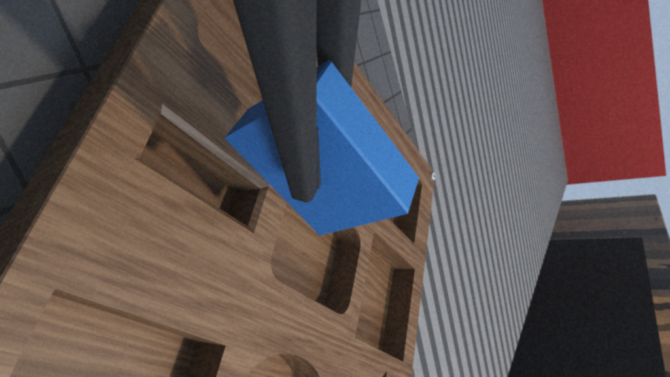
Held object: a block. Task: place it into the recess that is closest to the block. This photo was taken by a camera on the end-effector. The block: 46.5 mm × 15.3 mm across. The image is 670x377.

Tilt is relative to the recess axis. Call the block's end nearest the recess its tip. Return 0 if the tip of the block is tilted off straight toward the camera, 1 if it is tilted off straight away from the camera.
1
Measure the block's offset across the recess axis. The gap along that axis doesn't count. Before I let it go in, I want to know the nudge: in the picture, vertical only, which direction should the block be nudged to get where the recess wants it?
Up
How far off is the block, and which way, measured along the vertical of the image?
3.9 mm toward the bottom
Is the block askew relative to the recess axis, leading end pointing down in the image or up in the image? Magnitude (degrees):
Down, 9.6 degrees
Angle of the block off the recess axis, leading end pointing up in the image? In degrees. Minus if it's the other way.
-9.6
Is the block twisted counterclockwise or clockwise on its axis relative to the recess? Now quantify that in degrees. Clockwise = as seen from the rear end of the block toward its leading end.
Clockwise, 16.6 degrees
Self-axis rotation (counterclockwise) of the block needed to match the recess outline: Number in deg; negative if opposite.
+16.6
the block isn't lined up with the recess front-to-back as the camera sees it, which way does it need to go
forward, toward the camera
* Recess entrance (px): (212, 174)
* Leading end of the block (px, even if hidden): (283, 174)
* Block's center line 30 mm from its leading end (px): (349, 147)
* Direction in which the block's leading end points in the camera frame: [-0.73, 0.25, 0.64]
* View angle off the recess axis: 40.8 degrees
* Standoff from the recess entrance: 19.6 mm
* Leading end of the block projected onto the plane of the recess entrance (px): (242, 180)
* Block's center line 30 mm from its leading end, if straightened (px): (359, 163)
